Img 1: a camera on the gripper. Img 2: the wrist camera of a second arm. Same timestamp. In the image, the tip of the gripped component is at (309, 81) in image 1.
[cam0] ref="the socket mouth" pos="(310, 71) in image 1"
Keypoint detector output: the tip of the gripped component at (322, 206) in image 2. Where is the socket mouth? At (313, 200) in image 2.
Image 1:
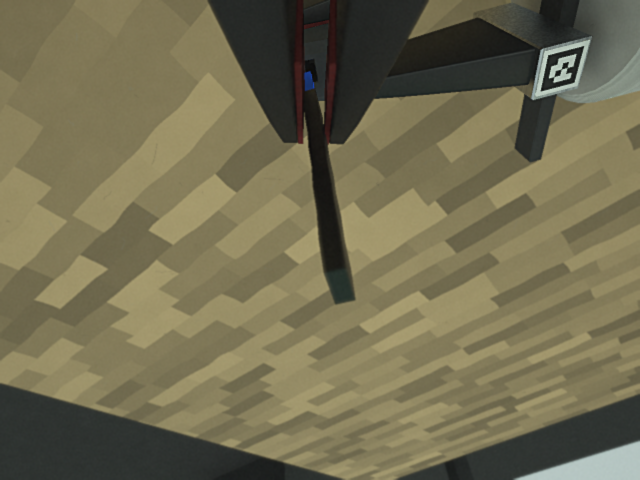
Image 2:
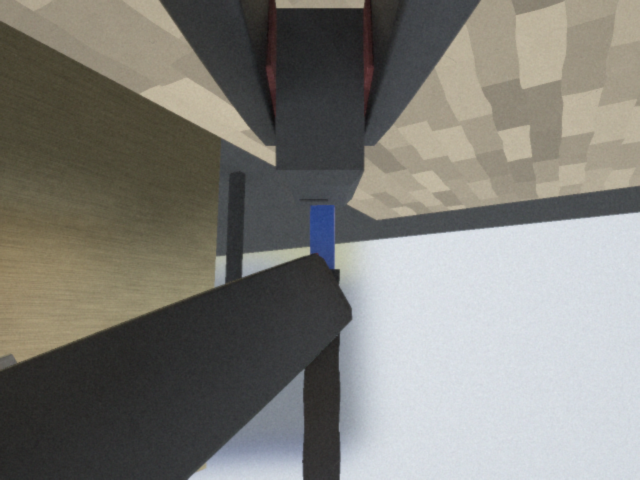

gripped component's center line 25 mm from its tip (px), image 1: (315, 121)
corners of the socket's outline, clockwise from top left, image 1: (303, 61), (313, 59), (317, 81), (308, 83)
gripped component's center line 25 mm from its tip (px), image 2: (322, 309)
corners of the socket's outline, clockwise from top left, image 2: (299, 198), (326, 198), (326, 201), (300, 201)
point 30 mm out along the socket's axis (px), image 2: (313, 324)
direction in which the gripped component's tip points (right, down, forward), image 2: [0.00, -0.99, 0.17]
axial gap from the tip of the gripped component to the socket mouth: 1.4 mm
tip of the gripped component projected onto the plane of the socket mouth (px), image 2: (322, 200)
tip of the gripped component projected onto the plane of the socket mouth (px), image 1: (309, 79)

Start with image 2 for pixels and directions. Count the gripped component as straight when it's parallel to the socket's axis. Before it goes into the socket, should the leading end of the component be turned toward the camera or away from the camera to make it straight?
toward

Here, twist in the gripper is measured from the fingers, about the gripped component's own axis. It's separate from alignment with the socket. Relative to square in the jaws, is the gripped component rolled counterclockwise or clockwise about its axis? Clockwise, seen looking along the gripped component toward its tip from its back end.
counterclockwise

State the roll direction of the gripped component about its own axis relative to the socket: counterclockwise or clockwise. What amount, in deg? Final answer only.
4° counterclockwise

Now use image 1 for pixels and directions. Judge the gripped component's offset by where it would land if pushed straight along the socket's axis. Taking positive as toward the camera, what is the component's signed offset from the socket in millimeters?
-2.4 mm
